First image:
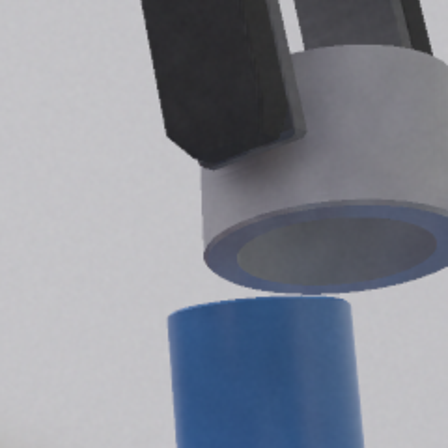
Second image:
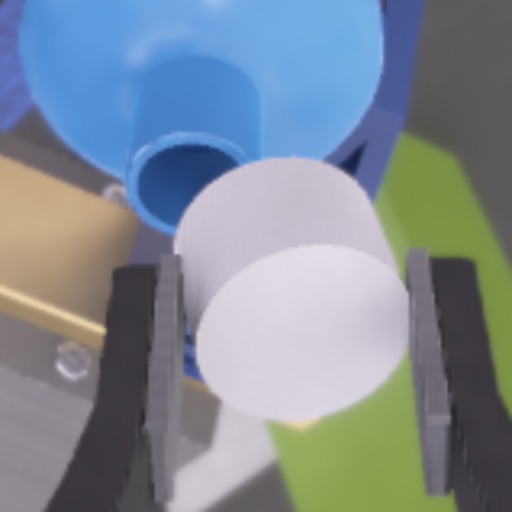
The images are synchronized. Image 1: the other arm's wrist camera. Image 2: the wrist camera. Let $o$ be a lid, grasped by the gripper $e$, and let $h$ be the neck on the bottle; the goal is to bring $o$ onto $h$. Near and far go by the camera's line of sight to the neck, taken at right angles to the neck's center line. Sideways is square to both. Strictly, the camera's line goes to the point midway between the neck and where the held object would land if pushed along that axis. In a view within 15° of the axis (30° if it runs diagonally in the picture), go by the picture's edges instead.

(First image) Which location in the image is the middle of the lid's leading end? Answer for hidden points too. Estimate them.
[333, 253]
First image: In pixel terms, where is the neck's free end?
[256, 309]
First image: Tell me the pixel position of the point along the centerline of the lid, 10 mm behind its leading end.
[325, 133]
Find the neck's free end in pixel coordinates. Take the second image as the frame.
[192, 187]
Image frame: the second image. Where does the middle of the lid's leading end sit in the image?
[275, 241]
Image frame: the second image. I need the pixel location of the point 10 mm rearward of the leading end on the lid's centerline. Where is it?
[299, 315]
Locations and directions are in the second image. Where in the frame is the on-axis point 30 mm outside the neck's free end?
[174, 457]
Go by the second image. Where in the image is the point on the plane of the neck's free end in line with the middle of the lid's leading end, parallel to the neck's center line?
[275, 205]
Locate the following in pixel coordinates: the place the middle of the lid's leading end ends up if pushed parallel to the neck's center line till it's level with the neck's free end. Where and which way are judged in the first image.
[339, 313]
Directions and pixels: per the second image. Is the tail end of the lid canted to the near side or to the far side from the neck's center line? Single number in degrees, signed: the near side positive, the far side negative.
5
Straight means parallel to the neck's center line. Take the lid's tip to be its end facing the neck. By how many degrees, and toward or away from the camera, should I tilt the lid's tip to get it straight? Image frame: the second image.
5 degrees, toward the camera.
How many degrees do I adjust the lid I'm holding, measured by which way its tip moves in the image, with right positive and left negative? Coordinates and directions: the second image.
11°
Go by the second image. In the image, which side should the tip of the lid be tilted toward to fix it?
Right
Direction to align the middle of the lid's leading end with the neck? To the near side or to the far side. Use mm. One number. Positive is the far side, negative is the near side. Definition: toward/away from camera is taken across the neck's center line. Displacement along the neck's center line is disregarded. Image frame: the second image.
-1.8
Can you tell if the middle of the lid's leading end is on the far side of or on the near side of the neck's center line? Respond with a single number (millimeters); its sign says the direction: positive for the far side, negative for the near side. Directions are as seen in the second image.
1.8
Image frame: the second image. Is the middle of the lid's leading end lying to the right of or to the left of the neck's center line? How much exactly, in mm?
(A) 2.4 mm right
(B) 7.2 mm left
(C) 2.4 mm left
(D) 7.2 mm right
D
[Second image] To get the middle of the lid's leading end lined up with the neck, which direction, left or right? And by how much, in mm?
Left, 7.2 mm
